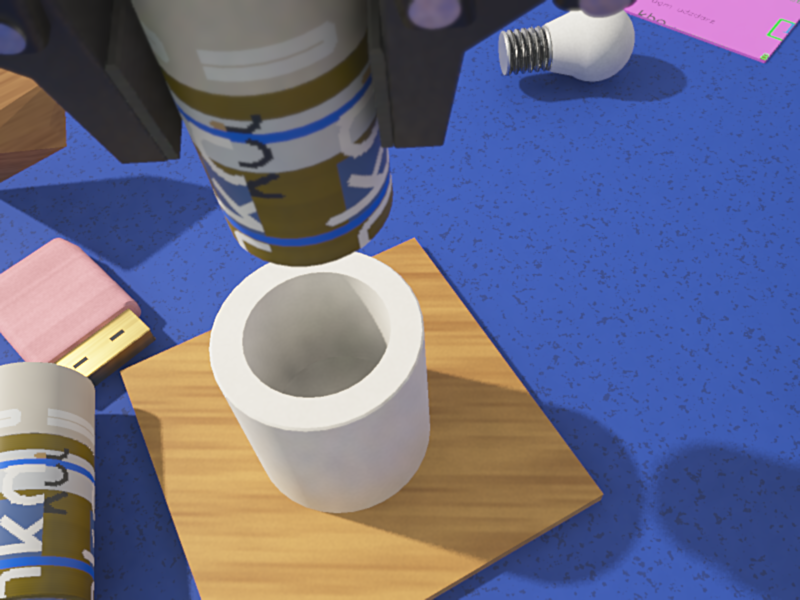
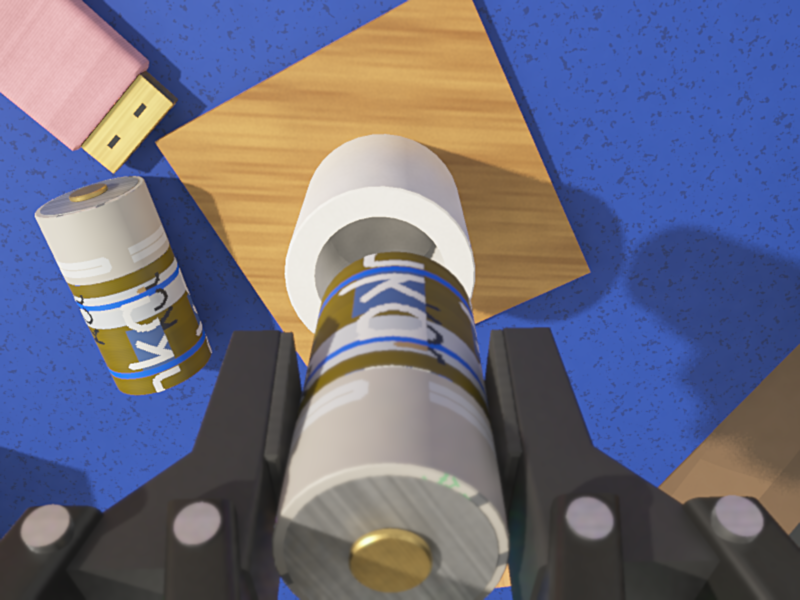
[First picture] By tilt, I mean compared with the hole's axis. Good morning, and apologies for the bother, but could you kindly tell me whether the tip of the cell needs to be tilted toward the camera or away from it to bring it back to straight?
Toward

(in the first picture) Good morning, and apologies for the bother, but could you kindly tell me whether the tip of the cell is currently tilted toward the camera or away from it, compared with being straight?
Away

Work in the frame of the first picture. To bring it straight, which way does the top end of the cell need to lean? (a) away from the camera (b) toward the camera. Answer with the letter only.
a

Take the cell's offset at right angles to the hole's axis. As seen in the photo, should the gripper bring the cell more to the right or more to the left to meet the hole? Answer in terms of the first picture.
It should bring it more to the left.

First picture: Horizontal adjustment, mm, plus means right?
-4.4 mm

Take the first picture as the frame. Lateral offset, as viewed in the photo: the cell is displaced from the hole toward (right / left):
Right

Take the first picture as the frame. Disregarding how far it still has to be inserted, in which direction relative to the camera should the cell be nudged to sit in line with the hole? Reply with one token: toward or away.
toward

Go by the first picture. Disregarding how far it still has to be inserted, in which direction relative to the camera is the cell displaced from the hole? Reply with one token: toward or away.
away
